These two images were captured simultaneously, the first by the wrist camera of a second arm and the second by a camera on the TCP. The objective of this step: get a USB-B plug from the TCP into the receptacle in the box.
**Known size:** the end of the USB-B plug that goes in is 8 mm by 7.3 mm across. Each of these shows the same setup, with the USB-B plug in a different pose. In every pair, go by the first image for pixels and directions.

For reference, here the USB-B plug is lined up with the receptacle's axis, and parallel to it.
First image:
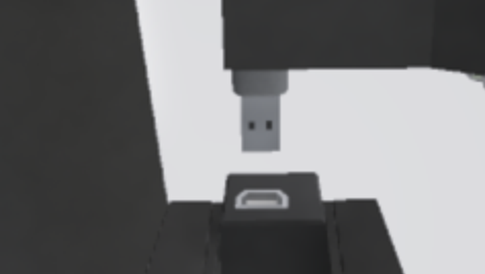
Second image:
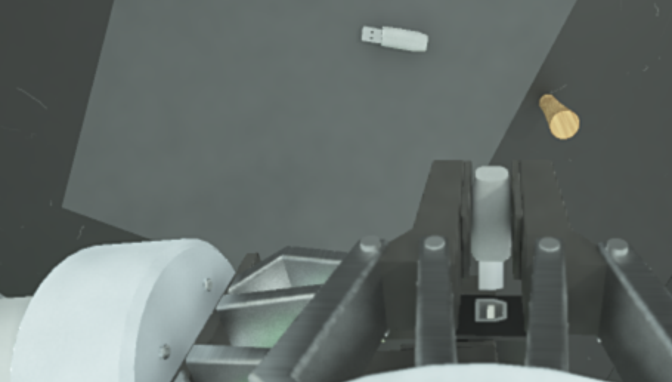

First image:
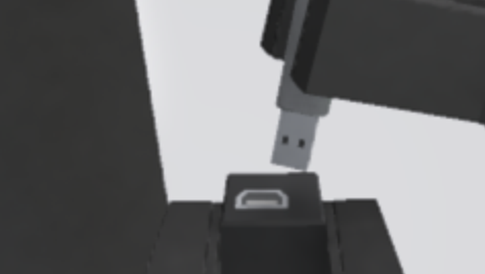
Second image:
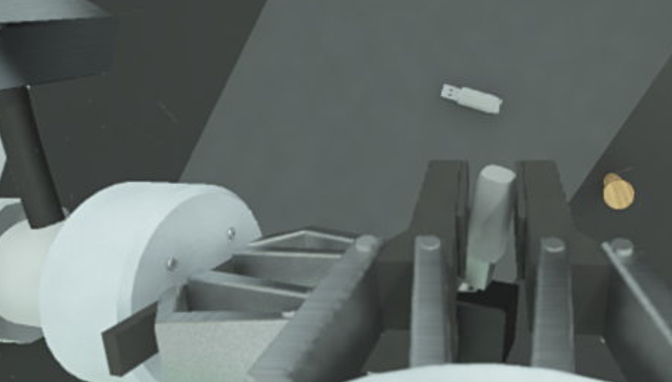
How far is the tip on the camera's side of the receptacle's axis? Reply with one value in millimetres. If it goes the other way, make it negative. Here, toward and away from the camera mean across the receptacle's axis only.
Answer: -6.3
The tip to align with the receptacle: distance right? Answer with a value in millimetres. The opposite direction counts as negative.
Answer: -6.2
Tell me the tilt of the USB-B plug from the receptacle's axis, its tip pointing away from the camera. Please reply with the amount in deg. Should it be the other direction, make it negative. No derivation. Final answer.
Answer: -9.0
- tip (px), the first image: (290, 165)

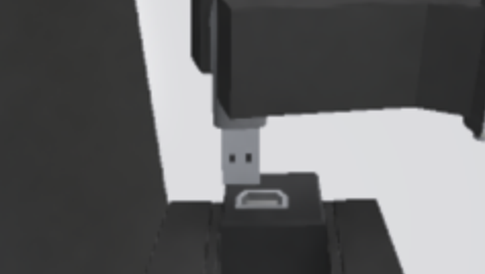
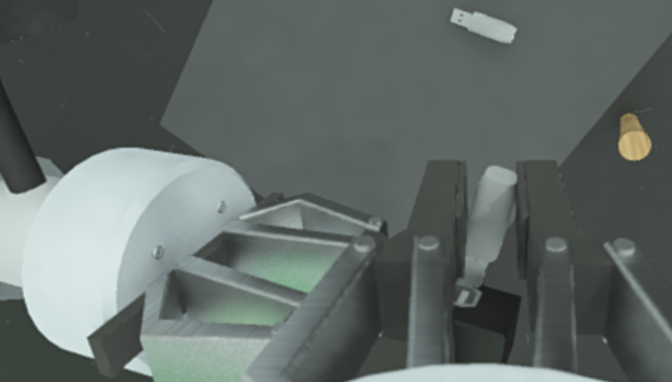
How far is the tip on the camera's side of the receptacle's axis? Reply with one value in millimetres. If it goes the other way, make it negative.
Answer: -1.0
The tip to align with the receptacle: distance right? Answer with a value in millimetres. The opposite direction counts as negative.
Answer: +4.4
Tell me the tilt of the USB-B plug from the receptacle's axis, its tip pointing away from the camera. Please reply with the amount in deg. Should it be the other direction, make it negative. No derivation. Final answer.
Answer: -7.8
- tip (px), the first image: (240, 181)

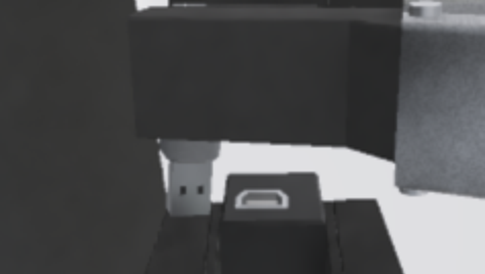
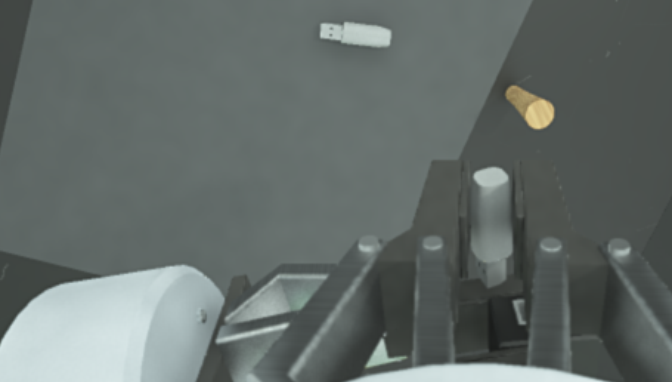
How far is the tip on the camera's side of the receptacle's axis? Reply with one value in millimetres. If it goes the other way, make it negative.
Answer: +9.2
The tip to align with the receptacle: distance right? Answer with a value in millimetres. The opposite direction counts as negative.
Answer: +15.7
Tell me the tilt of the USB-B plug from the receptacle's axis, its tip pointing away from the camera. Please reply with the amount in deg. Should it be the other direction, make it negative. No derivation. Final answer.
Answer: +1.9
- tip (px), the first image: (186, 208)

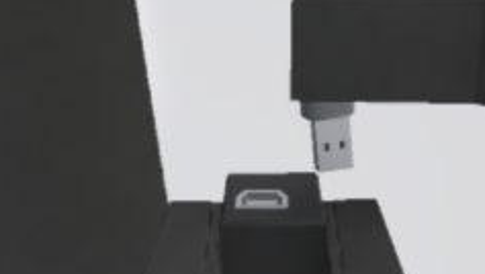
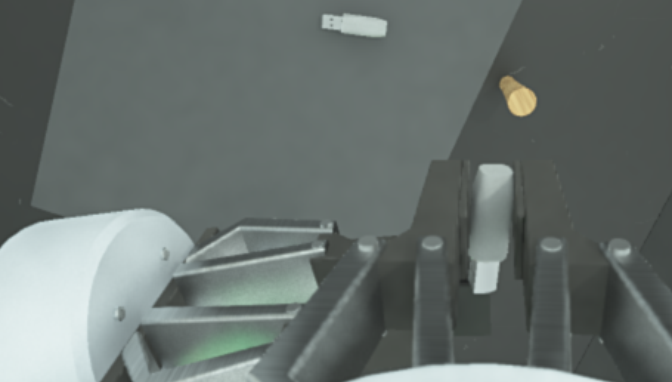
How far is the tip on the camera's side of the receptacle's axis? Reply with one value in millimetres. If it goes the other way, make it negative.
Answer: -15.5
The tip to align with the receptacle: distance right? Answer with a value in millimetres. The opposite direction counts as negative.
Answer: -15.4
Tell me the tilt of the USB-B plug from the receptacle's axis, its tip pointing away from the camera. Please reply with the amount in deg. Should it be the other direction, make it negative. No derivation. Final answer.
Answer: -7.4
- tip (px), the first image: (332, 167)
